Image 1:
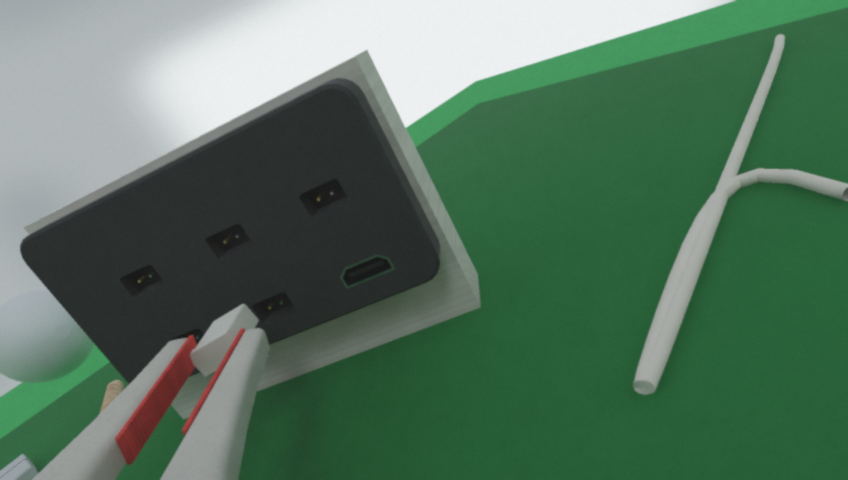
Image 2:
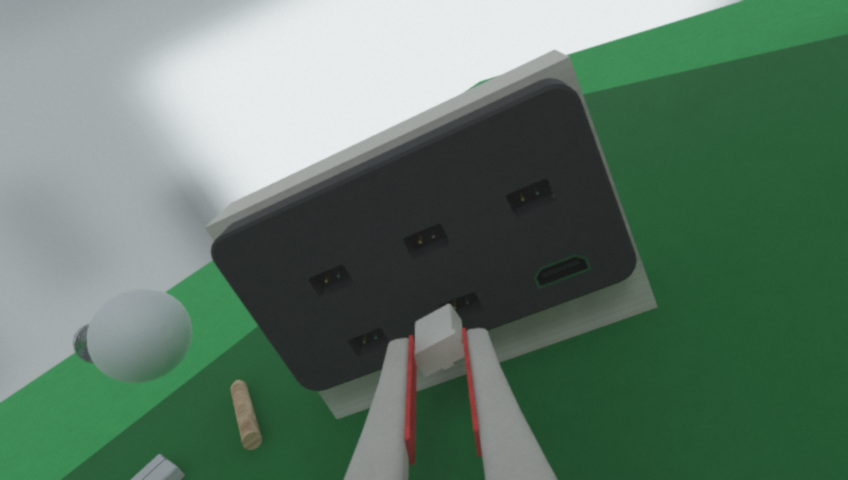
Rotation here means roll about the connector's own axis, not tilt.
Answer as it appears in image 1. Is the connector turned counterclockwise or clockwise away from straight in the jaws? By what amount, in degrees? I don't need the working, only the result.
23° counterclockwise
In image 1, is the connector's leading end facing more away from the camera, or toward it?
away
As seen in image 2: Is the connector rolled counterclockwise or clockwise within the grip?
counterclockwise
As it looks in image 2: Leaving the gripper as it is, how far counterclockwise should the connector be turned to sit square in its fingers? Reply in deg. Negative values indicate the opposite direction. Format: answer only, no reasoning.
-23
